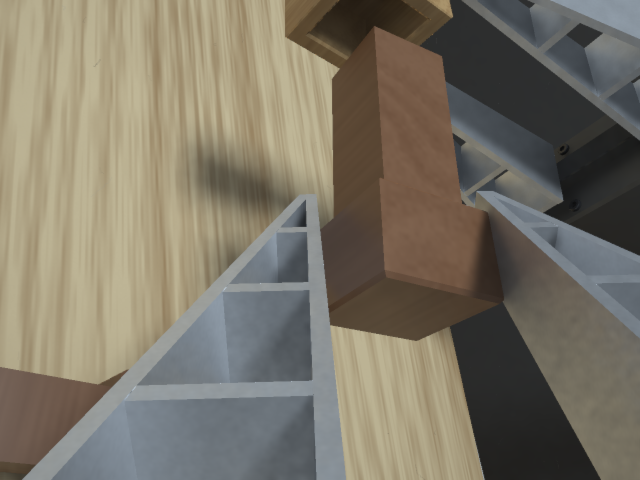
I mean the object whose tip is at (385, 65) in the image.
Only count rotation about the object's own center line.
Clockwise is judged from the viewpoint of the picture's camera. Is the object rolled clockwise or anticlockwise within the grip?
Clockwise

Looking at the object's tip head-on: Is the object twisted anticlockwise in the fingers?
Yes

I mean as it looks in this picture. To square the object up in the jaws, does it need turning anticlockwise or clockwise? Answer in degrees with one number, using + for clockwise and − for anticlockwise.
-27.8
